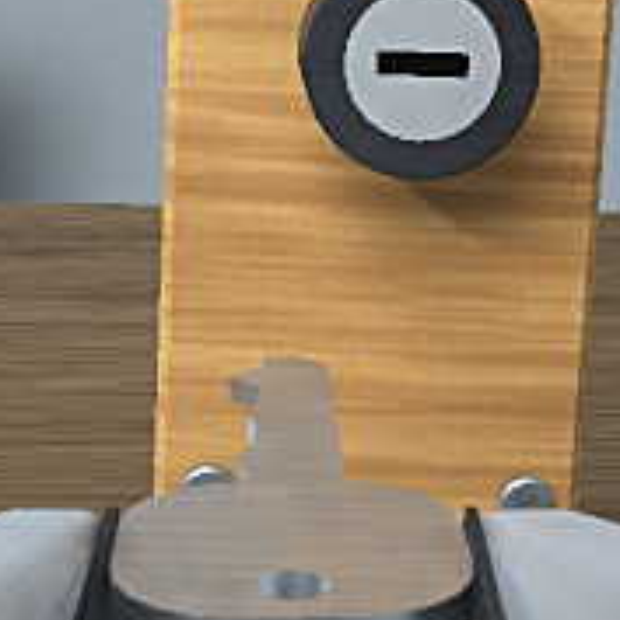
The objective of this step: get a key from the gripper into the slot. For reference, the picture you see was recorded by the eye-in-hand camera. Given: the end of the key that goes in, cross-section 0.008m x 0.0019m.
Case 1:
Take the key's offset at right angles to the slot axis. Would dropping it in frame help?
No
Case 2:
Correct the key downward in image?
No
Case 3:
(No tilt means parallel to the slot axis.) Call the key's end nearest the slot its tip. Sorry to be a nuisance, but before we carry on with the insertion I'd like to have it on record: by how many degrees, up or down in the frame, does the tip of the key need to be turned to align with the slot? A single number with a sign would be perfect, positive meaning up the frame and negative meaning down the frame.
+2°
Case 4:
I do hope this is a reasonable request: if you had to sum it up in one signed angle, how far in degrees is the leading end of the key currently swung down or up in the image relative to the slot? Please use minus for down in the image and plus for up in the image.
-2°
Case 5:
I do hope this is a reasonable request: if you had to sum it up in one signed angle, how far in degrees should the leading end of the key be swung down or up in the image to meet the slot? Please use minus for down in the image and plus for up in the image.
+2°
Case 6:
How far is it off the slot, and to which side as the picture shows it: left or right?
13 mm to the left
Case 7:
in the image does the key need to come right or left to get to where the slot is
right
